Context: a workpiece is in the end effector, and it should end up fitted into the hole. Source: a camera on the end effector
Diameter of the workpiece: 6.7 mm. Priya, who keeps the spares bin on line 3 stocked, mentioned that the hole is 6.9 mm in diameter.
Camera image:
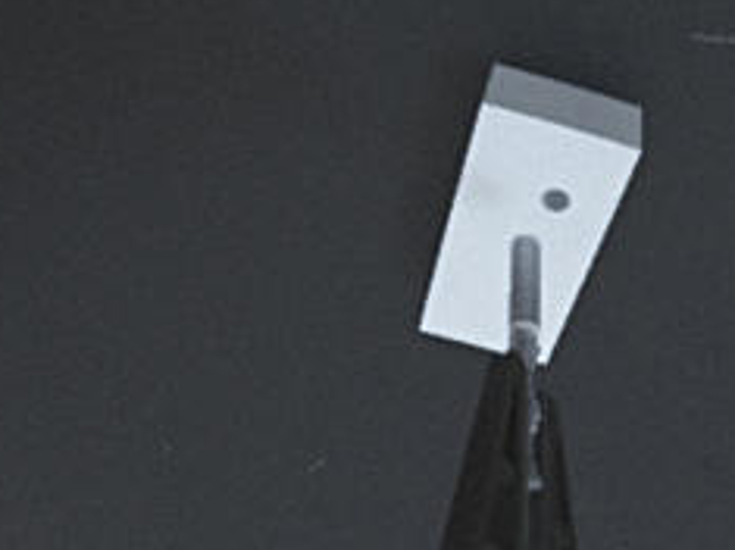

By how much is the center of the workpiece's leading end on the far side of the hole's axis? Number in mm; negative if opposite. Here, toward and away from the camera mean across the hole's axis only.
3
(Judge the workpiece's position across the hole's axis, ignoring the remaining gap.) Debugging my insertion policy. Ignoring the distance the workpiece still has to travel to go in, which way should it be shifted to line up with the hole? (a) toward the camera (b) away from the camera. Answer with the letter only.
a
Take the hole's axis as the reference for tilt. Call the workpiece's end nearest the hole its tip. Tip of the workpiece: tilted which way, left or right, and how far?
6° to the left
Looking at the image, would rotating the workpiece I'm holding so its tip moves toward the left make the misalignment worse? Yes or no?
Yes
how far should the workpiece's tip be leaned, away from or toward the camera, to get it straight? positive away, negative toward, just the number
-4°
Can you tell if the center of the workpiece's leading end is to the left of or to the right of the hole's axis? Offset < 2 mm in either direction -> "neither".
Left
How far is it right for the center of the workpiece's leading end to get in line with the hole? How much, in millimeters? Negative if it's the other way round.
5
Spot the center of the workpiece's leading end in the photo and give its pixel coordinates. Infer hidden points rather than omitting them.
(525, 244)
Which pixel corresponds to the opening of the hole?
(555, 200)
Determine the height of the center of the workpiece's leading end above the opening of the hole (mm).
13
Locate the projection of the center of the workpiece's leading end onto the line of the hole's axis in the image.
(550, 236)
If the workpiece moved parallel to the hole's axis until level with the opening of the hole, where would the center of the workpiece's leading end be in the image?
(532, 208)
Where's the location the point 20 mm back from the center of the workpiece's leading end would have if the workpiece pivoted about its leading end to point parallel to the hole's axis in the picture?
(514, 305)
